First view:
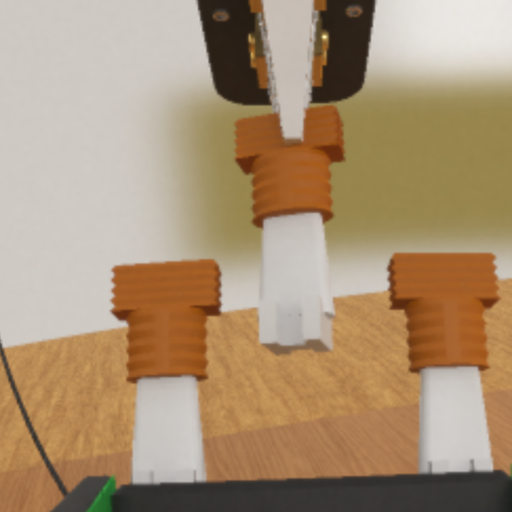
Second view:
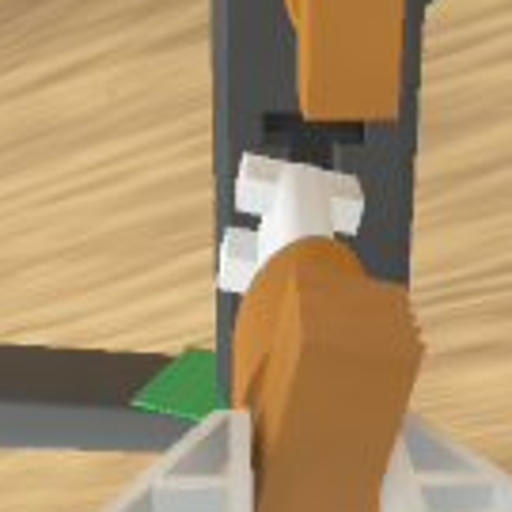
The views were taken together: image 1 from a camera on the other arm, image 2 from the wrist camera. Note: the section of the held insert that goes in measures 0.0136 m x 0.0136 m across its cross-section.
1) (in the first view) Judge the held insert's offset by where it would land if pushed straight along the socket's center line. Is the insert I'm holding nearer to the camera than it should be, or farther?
It's nearer than it should be.
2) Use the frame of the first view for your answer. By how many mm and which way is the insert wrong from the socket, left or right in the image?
2 mm left
